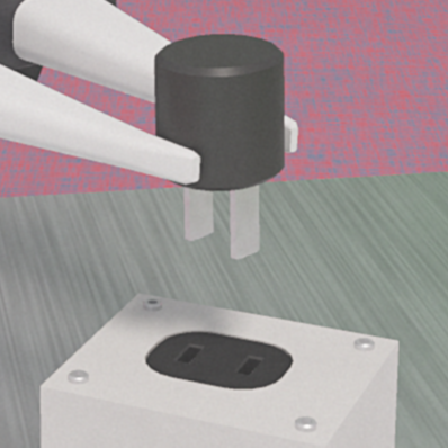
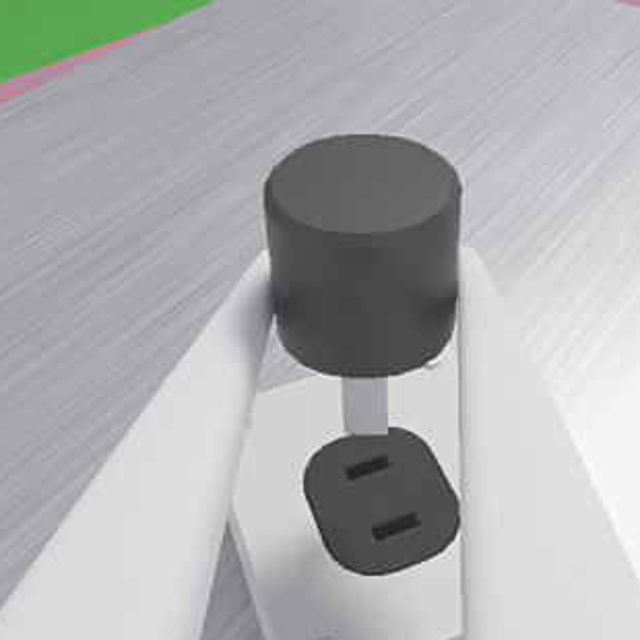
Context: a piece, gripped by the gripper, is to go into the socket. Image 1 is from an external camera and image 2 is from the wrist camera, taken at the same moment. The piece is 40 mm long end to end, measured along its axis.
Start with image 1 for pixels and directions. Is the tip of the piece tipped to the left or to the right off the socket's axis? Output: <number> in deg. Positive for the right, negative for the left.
2

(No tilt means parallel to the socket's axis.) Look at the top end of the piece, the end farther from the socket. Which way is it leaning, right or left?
Left

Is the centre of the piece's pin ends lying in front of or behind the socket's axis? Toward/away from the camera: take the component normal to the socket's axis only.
behind

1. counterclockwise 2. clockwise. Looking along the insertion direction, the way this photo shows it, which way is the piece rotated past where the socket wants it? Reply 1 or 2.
2

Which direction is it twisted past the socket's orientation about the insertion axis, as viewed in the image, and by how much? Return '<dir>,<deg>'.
clockwise,24

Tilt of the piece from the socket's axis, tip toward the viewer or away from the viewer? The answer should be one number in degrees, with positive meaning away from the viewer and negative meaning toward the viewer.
1
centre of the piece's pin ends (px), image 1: (221, 246)
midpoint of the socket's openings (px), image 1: (218, 359)
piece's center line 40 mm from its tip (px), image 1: (218, 50)
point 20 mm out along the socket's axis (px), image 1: (220, 265)
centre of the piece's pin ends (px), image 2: (369, 398)
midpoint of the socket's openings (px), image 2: (380, 495)
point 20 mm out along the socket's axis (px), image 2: (376, 413)
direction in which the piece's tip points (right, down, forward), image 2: [-0.04, 0.80, 0.60]
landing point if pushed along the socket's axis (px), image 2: (375, 497)
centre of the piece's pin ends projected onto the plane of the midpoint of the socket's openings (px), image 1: (220, 357)
